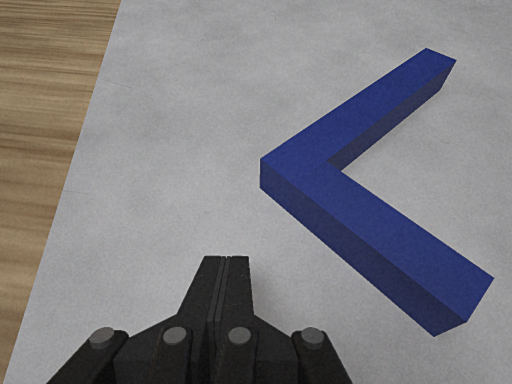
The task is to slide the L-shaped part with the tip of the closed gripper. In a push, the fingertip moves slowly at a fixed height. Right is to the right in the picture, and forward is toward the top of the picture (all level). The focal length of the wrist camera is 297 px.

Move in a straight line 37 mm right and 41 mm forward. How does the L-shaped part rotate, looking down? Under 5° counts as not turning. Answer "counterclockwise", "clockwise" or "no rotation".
no rotation
